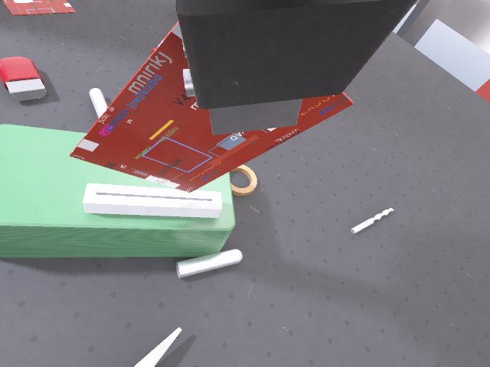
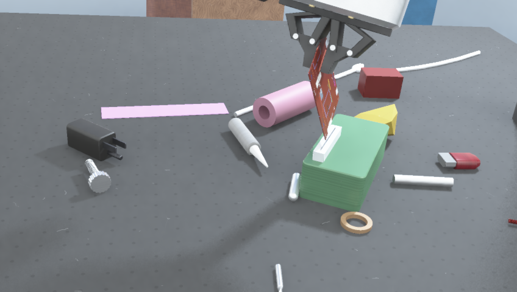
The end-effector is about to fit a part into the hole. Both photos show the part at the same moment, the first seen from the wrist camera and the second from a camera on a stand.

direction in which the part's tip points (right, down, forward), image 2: [0.25, 0.62, 0.74]
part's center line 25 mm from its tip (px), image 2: (328, 100)
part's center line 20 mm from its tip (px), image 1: (162, 158)
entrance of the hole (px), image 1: (158, 196)

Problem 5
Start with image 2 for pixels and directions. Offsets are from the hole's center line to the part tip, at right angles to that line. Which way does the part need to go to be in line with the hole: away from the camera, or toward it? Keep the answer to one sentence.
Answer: It needs to go toward the camera.
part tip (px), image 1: (138, 176)
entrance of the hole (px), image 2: (328, 138)
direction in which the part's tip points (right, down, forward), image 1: [-0.70, 0.35, 0.62]

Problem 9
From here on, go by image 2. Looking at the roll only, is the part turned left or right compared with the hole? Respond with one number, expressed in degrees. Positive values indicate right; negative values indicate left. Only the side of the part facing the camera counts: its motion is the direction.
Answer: +1
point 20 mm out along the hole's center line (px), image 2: (331, 119)
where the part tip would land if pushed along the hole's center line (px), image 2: (329, 134)
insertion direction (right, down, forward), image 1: [-0.29, 0.59, 0.75]
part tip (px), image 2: (332, 118)

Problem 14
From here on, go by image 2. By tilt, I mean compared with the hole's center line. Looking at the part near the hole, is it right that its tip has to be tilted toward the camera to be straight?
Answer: Yes

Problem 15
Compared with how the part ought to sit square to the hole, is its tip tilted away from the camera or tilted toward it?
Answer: Away from the camera
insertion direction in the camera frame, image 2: [-0.07, 0.88, 0.48]
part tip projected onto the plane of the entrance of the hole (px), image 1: (137, 197)
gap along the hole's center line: 1.7 cm

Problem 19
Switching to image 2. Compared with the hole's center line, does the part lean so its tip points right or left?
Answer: right
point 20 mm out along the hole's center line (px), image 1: (161, 172)
